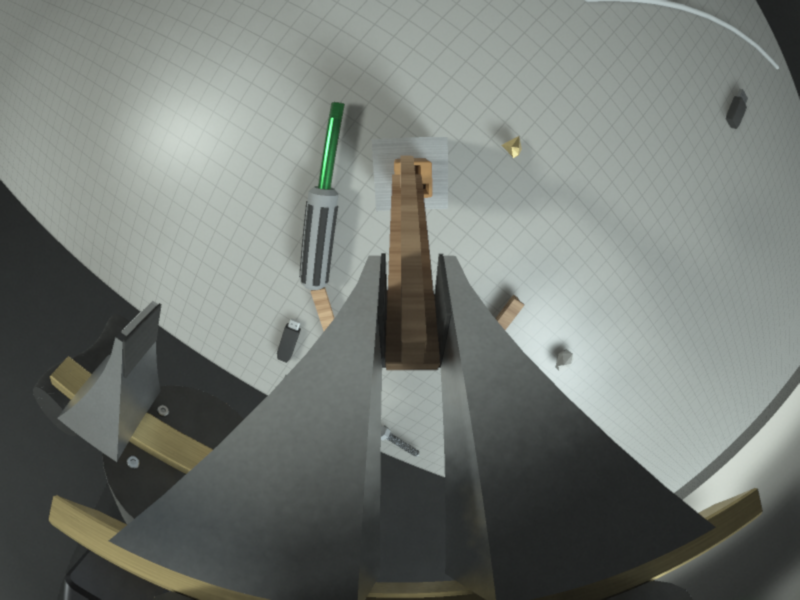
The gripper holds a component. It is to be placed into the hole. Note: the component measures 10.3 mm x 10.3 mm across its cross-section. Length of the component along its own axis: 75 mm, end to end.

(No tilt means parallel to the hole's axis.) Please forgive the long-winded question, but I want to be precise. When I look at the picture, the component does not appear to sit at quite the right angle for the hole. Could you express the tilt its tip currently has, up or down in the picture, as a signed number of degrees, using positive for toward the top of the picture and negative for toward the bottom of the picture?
+21°

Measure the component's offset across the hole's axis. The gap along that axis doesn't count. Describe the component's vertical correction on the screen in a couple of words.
Move it down

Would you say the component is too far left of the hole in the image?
Yes

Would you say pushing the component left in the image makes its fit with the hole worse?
Yes

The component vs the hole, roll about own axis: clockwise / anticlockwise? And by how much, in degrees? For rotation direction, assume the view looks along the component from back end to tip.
Clockwise, 2°

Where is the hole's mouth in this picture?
[413, 180]

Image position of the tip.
[406, 168]

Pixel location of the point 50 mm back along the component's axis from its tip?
[410, 265]

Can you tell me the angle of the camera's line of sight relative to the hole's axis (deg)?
8°

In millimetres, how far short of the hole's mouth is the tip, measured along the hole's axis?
Can't tell exactly when looking along the axis: probably 6 to 20 mm. A look from the side would help.

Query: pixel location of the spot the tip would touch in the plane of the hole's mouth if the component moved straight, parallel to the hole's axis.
[406, 166]
